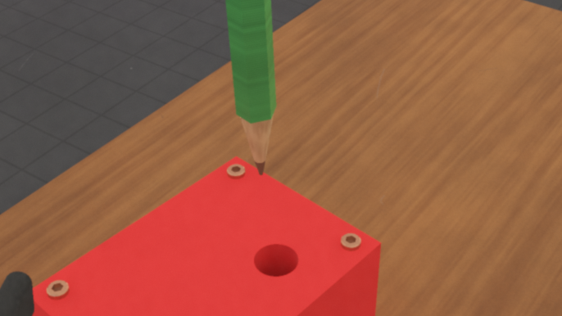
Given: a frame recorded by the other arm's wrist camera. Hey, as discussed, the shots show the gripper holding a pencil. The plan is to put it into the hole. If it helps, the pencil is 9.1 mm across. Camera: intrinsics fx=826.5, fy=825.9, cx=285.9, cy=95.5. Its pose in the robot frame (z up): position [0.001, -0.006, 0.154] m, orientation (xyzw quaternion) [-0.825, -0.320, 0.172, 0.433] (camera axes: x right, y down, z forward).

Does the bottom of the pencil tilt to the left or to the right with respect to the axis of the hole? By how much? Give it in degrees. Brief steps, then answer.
Bottom at (261, 174)
30 mm back along its center line: (253, 71)
If it were straight, that would be at (257, 65)
The difference has a component of 4.3 px to the left
At about 4.72 px/mm, that's 4.3 / 4.72 = 0.9 mm
Its top leans asin(0.9 / 30) = 2° that way, so its bottom points to the right
Answer: right, 2°

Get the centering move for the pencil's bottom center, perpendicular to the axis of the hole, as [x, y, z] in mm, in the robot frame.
[4.3, 0.1, 0.0]

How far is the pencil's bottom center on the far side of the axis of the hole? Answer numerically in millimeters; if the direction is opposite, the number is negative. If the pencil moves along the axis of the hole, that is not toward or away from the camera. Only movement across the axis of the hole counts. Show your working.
Bottom at (261, 174), hole at (276, 259)
Gap along the axis ≈ 25.3 mm
Pushed straight in, it lands at (263, 251)
Its miss has a component of 8.6 px further from the camera
Scale that way ≈ 2.9 px/mm
Offset = 8.6 / 2.9 = 3.0 mm
Answer: 3.0

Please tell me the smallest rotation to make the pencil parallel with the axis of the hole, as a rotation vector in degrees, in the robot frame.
[-4, -2, 0]

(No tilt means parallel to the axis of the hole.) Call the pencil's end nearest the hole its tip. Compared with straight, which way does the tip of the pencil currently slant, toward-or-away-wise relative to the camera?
Away from the camera

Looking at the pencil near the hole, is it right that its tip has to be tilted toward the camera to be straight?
Yes
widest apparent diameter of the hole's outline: 45 px
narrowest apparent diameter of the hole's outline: 32 px
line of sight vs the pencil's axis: 46°
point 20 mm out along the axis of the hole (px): (275, 199)
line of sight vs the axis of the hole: 44°
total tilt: 5°
